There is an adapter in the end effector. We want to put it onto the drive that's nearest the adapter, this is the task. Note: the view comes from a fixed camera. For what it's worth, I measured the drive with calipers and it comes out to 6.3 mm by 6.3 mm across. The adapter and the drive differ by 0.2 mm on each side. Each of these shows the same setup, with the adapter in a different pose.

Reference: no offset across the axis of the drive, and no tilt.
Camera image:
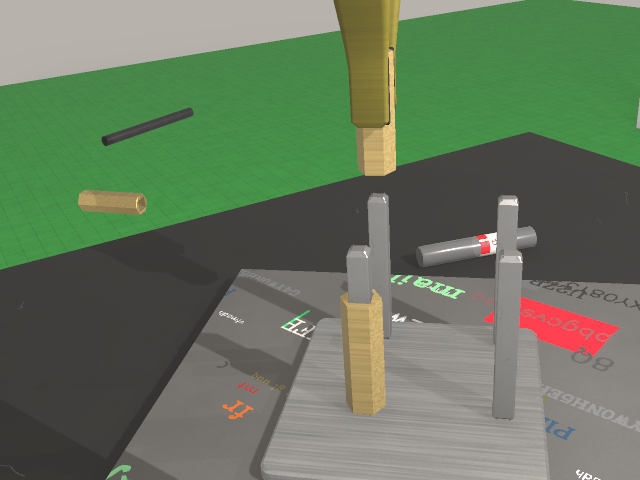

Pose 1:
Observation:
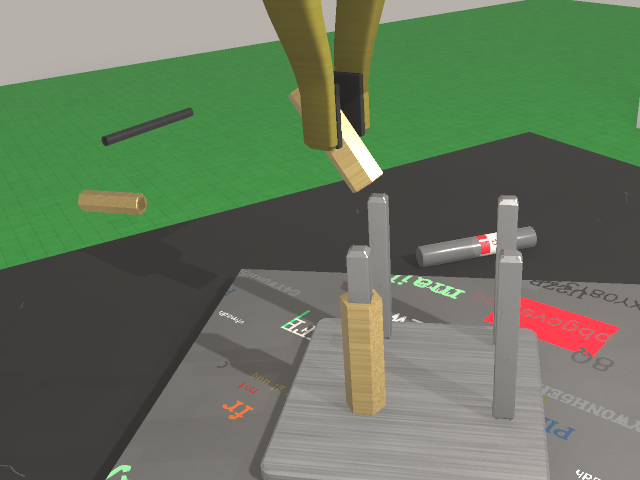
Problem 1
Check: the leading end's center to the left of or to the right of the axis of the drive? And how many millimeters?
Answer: left, 3.1 mm
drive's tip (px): (377, 195)
